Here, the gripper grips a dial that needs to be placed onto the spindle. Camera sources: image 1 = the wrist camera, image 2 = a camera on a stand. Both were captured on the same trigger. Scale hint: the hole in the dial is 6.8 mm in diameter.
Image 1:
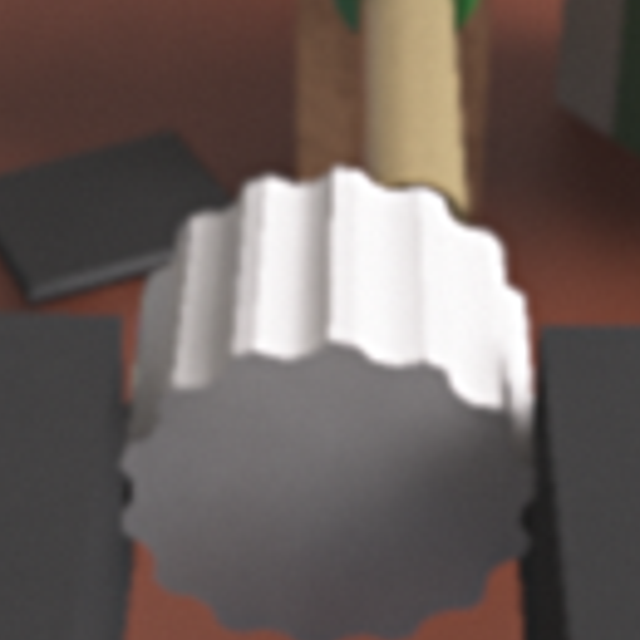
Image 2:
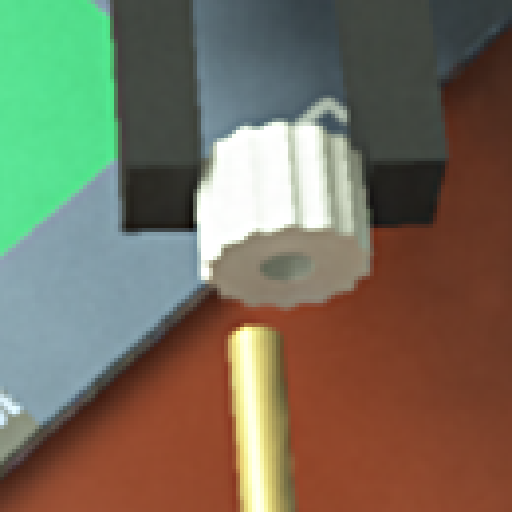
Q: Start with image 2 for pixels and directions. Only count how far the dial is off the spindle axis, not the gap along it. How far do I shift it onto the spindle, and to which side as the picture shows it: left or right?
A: 4.6 mm to the left
